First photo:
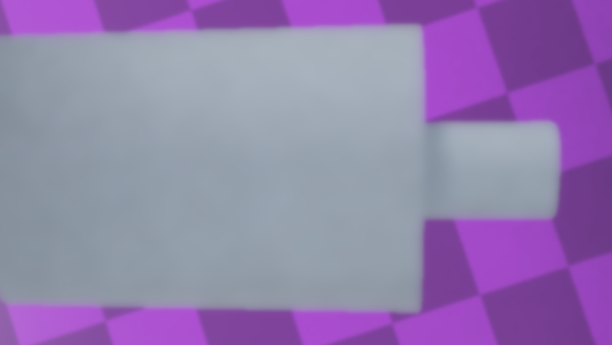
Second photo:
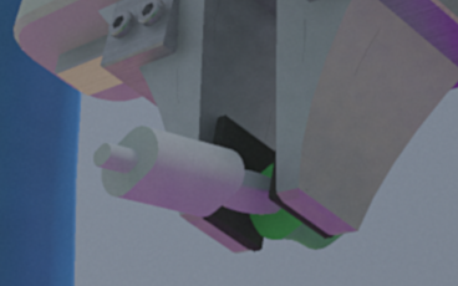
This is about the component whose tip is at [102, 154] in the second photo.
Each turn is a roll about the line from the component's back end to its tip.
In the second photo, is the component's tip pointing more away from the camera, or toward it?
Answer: Toward
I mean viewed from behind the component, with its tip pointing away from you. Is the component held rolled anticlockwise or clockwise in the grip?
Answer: Clockwise
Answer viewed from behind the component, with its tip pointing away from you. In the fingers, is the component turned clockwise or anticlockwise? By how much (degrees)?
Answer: Clockwise, 26°
